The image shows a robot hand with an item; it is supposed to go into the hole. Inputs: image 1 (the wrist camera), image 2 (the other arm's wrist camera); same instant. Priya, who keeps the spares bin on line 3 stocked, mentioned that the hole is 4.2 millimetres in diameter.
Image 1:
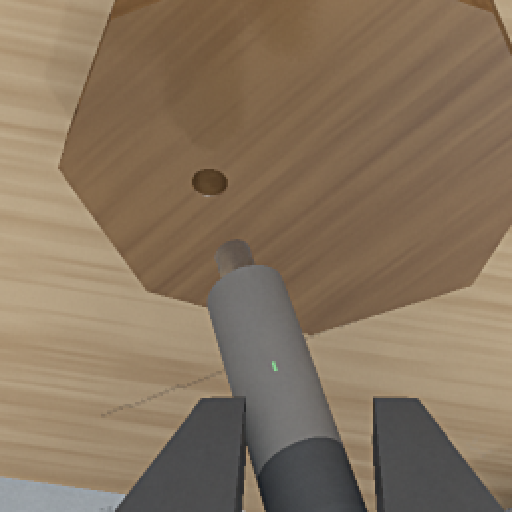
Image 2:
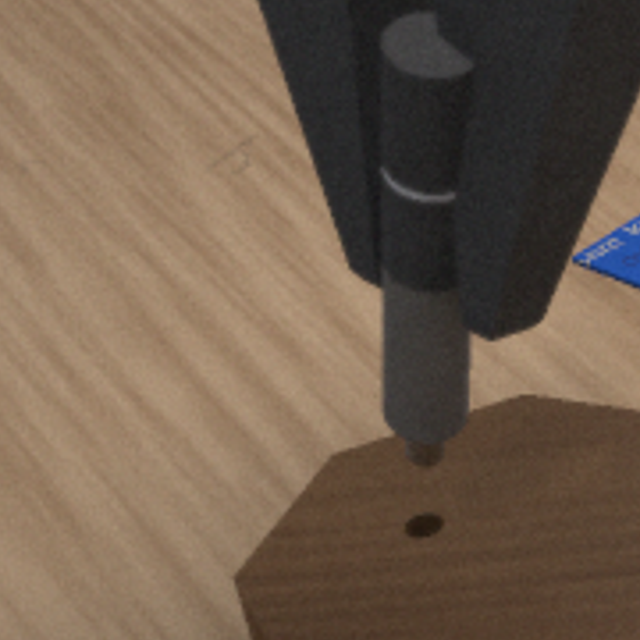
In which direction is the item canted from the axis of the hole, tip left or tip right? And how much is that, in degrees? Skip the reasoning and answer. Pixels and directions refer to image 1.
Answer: 17° left

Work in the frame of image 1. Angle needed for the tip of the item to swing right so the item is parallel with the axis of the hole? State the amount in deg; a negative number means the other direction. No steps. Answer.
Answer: +17
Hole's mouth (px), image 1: (209, 183)
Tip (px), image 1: (232, 252)
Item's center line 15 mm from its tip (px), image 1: (269, 366)
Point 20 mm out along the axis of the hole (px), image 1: (194, 322)
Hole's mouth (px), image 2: (423, 525)
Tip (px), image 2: (424, 453)
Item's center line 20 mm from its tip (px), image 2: (427, 307)
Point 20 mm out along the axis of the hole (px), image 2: (387, 359)
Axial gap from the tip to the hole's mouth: 10.5 mm
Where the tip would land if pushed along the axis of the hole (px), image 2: (442, 537)
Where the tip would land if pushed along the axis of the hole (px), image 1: (237, 184)

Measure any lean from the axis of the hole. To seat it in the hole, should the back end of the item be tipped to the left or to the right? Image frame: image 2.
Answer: left

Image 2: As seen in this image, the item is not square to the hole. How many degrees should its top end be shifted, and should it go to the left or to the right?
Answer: 9 degrees, to the left

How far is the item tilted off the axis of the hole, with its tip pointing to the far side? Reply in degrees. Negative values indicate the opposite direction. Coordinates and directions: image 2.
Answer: +15
